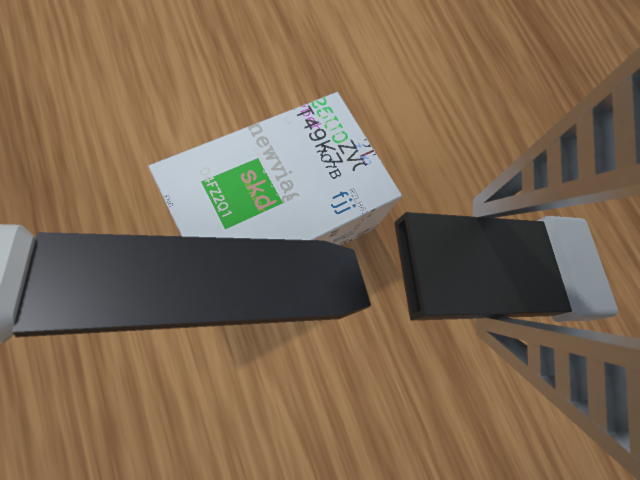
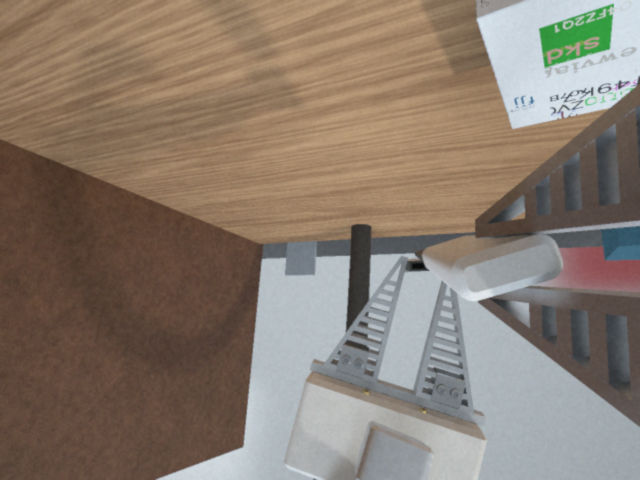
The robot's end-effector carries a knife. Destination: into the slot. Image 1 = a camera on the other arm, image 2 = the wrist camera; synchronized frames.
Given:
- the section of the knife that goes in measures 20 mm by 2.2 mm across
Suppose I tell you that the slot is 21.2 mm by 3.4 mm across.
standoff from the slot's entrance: 0.0073 m
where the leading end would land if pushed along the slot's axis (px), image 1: [388, 277]

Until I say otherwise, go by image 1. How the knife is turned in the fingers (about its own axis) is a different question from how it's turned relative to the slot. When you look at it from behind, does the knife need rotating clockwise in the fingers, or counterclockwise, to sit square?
clockwise

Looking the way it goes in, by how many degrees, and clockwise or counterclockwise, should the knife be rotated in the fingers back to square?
It should be rotated 16.8° clockwise back to square.
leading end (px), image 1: [361, 277]

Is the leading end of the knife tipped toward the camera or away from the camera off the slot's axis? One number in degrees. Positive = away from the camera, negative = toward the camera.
4.0
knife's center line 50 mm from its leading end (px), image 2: [443, 251]
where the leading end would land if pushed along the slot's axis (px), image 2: [429, 248]
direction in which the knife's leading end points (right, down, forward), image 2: [0.18, -0.01, 0.98]
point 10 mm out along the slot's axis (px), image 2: [433, 265]
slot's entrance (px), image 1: [408, 265]
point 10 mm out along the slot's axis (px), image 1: [368, 264]
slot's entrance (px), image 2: [430, 265]
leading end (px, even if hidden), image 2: [431, 248]
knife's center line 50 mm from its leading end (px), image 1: [132, 279]

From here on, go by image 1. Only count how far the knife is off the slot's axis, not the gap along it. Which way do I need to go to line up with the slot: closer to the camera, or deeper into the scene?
Closer to the camera.

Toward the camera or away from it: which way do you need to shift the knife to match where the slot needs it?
Toward

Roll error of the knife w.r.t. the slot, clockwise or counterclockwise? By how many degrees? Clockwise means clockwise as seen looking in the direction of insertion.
counterclockwise, 14.8 degrees

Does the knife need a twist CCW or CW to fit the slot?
It needs a 14.8° twist CW.
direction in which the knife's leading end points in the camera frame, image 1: [0.92, 0.03, 0.38]

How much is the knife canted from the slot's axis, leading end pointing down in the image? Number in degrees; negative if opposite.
-0.9

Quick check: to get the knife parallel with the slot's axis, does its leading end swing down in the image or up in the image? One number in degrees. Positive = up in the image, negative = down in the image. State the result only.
-0.9
